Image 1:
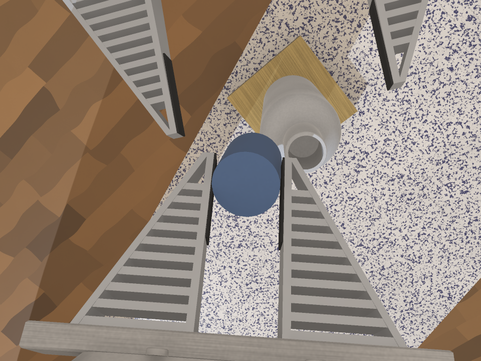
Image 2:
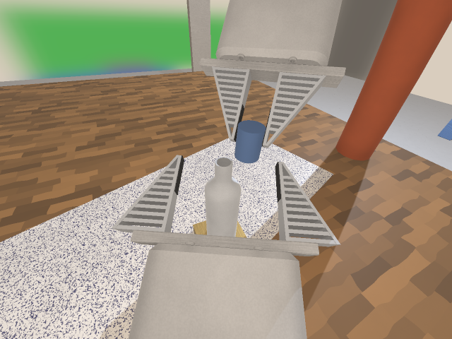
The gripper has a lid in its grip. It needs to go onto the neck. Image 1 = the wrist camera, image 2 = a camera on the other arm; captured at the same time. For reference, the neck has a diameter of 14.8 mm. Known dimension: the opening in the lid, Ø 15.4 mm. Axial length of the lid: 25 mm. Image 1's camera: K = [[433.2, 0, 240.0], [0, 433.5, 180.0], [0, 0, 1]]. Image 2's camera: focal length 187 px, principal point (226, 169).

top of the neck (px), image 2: (223, 162)
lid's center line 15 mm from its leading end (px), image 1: (248, 174)
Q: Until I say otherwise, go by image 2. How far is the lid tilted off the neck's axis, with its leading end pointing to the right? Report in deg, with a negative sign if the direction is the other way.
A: -2
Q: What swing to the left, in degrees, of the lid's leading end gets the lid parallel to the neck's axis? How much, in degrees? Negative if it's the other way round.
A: -2
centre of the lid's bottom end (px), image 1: (252, 160)
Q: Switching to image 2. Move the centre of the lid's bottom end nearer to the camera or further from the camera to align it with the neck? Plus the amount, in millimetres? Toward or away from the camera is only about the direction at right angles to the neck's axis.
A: further, 3.4 mm
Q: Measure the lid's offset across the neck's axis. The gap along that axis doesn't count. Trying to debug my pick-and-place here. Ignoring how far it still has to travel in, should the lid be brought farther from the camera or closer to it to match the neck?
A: Farther
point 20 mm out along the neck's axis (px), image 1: (310, 169)
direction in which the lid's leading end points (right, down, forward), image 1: [0.11, -0.31, 0.94]
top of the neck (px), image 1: (305, 152)
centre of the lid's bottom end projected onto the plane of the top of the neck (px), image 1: (254, 152)
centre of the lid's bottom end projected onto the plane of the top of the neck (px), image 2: (245, 166)
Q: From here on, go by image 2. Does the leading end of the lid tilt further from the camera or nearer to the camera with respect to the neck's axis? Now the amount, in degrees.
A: further, 1°
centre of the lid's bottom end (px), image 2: (246, 155)
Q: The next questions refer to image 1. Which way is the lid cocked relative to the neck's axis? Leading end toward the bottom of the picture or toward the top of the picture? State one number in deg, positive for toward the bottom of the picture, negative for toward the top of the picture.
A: 0
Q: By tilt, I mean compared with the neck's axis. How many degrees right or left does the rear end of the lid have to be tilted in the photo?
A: 2° right.
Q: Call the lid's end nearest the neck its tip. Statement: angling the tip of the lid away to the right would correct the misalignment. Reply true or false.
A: false
